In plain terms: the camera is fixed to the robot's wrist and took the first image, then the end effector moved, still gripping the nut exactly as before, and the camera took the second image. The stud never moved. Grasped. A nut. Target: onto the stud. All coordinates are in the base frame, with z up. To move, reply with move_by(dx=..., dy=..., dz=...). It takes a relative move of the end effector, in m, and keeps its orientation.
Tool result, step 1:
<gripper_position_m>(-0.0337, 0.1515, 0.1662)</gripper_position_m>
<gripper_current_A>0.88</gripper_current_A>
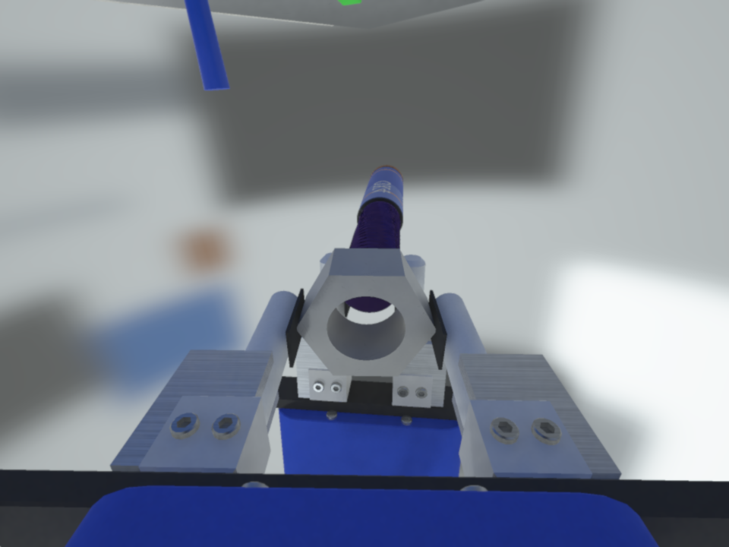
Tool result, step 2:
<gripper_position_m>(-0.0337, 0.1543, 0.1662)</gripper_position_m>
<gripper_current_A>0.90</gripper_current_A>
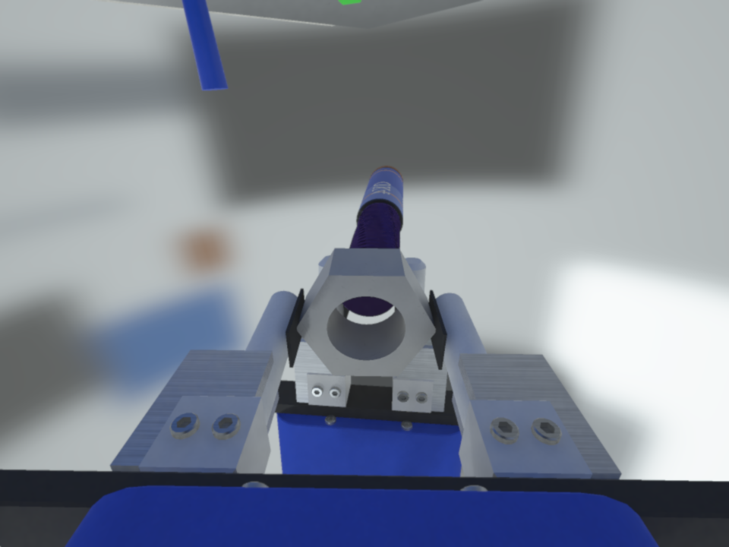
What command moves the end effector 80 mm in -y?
move_by(dx=0.0000, dy=-0.0800, dz=0.0000)
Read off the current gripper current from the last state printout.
0.90 A
